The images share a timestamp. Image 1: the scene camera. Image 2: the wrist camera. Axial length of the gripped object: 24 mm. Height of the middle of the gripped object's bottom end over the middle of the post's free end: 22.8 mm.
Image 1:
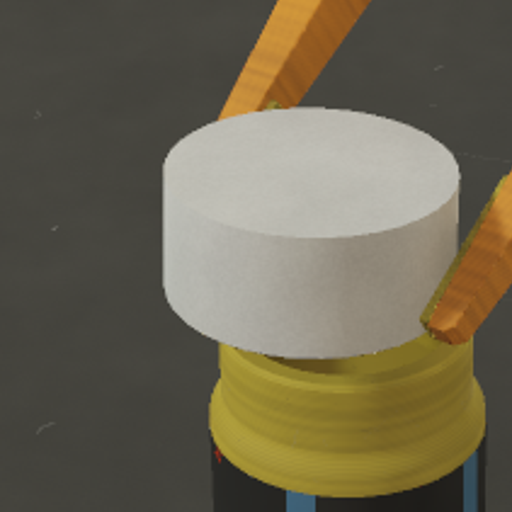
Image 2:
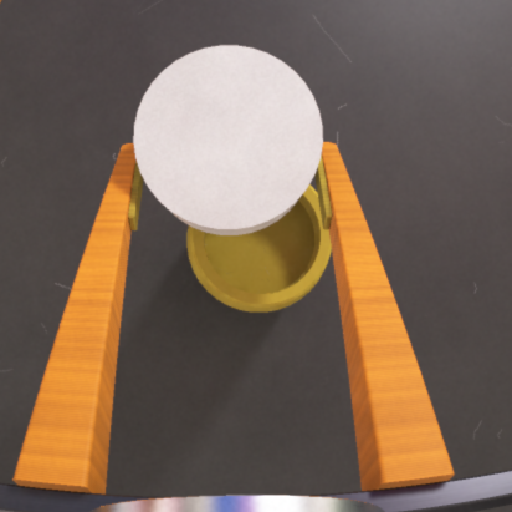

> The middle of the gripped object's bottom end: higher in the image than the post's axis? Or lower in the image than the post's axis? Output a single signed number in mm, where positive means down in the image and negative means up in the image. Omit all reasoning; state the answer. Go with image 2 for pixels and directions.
-24.7

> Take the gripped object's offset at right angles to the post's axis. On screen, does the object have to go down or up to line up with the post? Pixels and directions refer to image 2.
Down

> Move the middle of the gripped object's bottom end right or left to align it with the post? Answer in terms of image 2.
Right

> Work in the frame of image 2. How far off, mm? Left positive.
11.8 mm

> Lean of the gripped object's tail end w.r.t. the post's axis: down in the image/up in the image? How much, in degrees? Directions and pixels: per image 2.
1 degree down
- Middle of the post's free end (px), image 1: (345, 320)
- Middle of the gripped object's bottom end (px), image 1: (309, 285)
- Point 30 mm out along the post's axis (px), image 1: (342, 185)
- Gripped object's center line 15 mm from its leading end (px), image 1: (310, 212)
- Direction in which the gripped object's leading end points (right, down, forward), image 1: [0.00, 0.94, 0.34]
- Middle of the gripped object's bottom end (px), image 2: (229, 151)
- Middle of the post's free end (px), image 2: (262, 235)
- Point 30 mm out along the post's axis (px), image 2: (268, 225)
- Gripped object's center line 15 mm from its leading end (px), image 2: (228, 141)
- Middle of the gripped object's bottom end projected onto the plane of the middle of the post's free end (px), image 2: (229, 167)
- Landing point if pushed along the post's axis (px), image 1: (312, 391)
